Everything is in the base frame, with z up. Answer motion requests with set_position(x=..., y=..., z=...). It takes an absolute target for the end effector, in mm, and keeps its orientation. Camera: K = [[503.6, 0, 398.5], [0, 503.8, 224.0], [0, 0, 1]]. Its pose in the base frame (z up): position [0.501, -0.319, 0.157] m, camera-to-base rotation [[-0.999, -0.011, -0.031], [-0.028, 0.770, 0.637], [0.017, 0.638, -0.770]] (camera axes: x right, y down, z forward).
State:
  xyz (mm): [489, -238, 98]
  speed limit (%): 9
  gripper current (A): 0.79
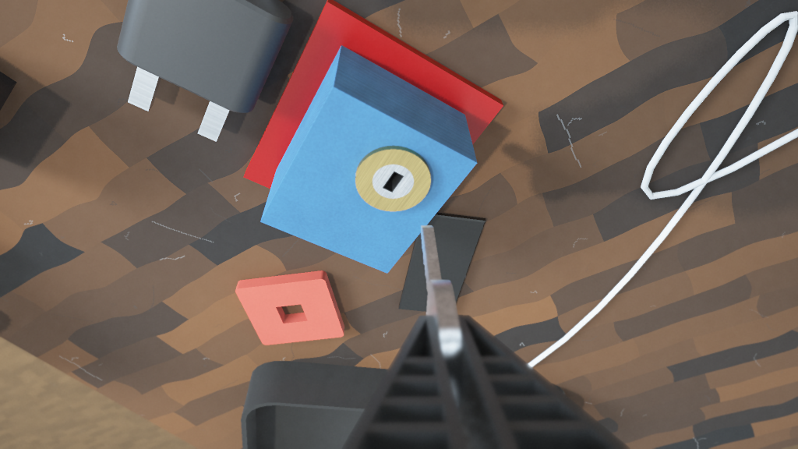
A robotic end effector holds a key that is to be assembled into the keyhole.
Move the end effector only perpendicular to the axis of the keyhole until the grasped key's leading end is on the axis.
set_position(x=497, y=-232, z=98)
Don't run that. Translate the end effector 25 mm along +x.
set_position(x=514, y=-238, z=98)
